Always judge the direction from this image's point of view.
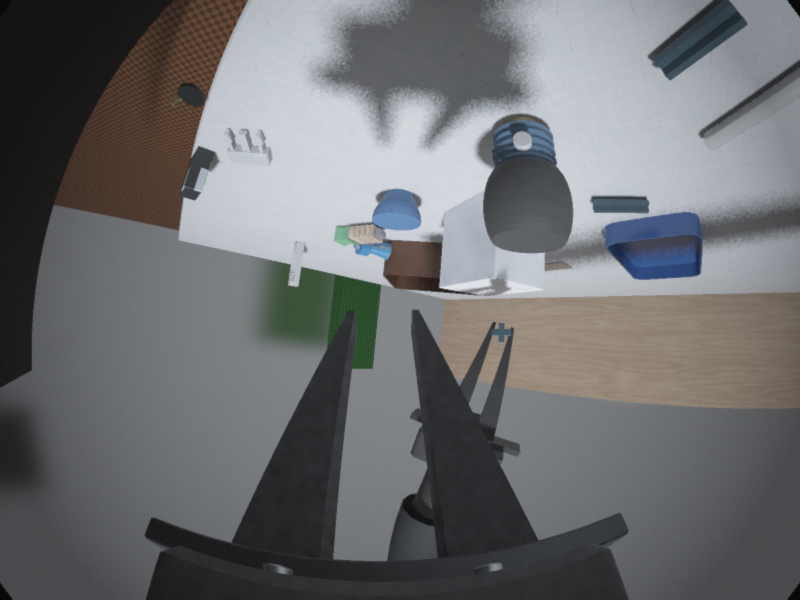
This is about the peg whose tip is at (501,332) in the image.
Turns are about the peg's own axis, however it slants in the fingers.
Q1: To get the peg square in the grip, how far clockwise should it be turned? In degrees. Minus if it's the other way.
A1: 17
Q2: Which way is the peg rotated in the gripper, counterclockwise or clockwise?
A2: Counterclockwise
